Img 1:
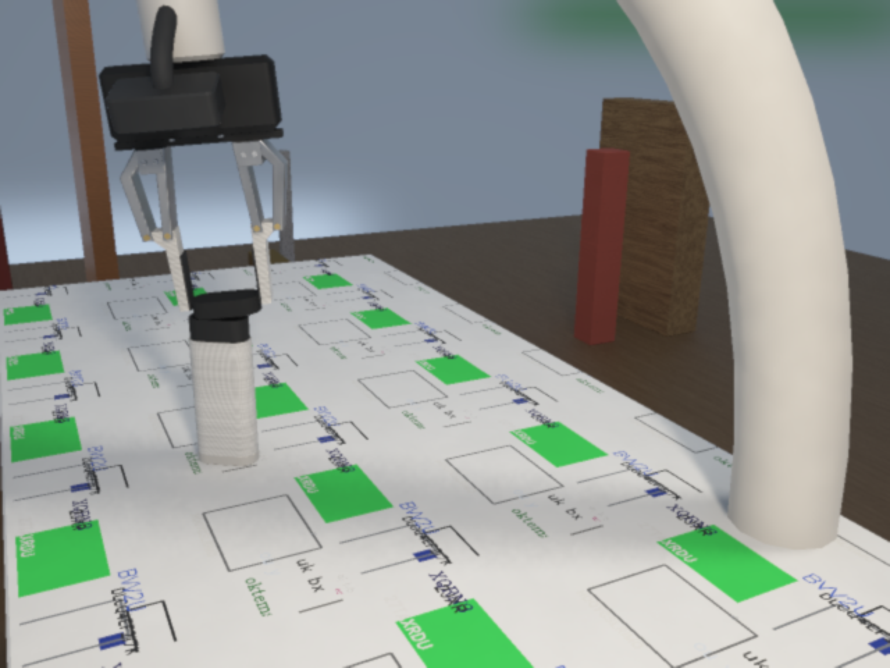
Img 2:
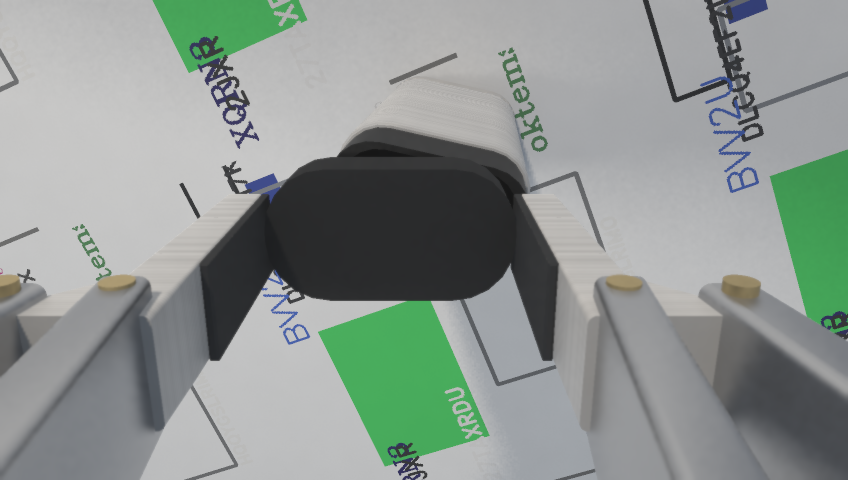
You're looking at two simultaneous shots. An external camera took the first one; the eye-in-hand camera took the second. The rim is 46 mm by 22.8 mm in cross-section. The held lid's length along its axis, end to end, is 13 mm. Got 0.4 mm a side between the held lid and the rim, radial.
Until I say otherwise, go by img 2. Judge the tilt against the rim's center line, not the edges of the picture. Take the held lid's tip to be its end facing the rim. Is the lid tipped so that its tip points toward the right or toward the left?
Its tip points toward the left.
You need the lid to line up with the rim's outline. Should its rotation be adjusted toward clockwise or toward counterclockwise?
It should be adjusted toward clockwise.
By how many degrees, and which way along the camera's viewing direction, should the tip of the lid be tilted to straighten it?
3° toward the camera
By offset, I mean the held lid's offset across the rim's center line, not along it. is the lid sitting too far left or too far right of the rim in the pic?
too far left
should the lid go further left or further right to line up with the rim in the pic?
further right
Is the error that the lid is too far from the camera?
Yes
